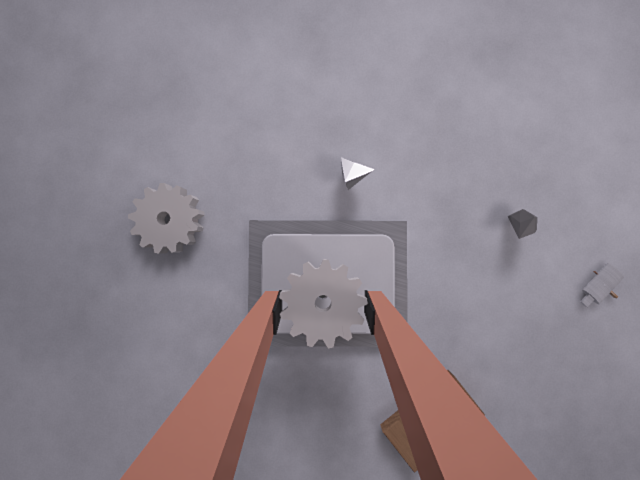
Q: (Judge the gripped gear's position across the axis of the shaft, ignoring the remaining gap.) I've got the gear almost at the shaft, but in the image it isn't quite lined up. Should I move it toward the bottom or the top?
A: top
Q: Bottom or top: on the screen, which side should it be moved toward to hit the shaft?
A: top
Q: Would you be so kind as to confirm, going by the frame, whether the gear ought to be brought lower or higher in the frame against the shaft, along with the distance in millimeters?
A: Higher, 3.4 mm
